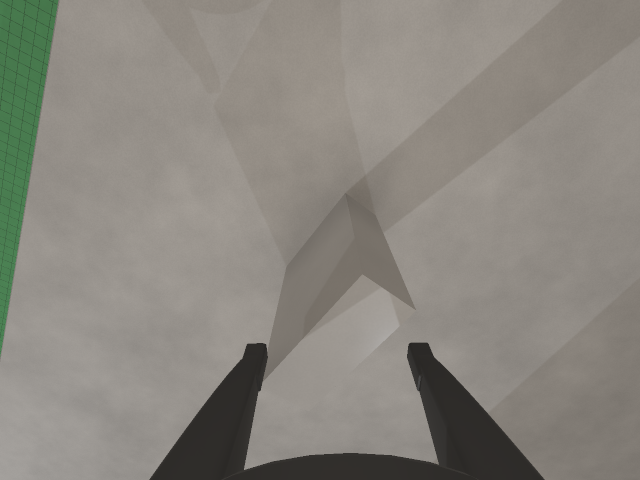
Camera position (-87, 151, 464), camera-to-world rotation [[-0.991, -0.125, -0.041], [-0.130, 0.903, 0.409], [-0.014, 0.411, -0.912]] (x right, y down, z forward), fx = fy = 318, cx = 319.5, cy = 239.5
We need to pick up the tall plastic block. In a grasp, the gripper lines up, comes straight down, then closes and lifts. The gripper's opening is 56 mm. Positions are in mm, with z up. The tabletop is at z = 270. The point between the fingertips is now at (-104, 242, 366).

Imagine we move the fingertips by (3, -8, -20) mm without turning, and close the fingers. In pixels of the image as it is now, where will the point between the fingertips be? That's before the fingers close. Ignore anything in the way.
(331, 303)

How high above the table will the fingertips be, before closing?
75 mm

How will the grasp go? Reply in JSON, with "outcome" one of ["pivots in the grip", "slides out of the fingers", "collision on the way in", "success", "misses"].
{"outcome": "success"}

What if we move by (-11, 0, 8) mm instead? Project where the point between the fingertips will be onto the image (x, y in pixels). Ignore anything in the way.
(367, 369)

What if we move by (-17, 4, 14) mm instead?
(383, 391)

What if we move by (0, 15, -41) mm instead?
(330, 315)

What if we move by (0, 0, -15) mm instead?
(335, 326)
